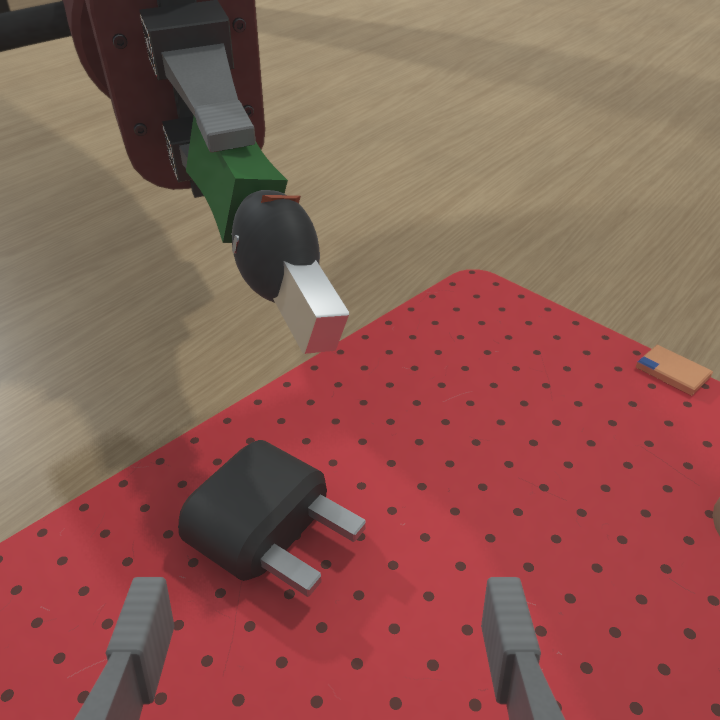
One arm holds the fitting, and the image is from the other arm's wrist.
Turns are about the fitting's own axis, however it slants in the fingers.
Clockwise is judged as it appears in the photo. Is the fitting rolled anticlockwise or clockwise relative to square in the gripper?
Clockwise
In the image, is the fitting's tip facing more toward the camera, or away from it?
Toward
